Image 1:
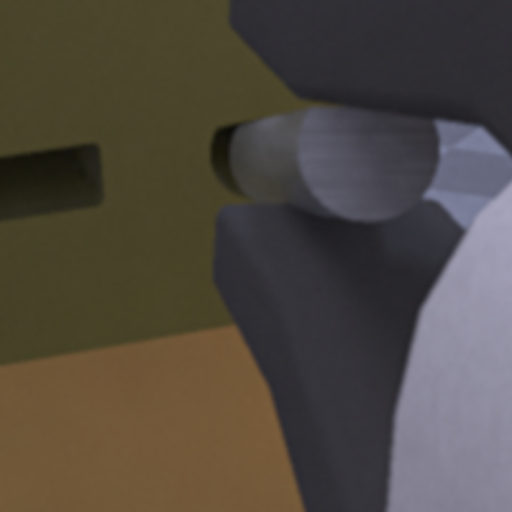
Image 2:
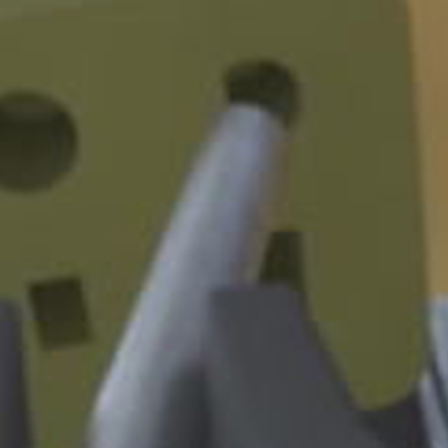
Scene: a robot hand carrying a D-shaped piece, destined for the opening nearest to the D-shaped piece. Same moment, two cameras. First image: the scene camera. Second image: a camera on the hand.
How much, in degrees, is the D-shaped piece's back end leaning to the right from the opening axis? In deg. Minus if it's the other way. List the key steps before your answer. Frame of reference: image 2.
Tip at x=244, y=147
30 mm back along its center line: x=183, y=319
If it were straight, that would be at x=285, y=274
The difference has a component of 113.7 px to the left
At about 10.49 px/mm, that's 113.7 / 10.49 = 10.8 mm
Its back end leans asin(10.8 / 30) = 21° that way, so its tip points to the right
=> -21
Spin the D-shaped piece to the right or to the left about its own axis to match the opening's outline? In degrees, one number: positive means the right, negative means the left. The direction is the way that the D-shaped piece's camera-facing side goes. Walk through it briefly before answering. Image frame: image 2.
Across its tip, its midline runs from x=206, y=143 to x=282, y=151
Matched to the opening, that would run from x=207, y=147 to x=282, y=147
So it's rolled about 7° to the right
=> -7
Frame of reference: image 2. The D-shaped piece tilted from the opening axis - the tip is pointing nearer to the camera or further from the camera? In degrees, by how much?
Nearer, 5°
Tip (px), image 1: x=283, y=156
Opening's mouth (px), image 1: x=261, y=149
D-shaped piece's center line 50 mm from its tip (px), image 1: x=338, y=151
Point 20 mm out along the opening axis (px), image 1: x=311, y=208
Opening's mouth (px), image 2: x=255, y=104
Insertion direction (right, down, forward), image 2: [-0.13, -0.39, 0.91]
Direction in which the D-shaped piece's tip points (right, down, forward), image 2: [0.20, -0.55, 0.81]
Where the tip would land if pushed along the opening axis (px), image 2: x=232, y=111
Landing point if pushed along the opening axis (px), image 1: x=255, y=124
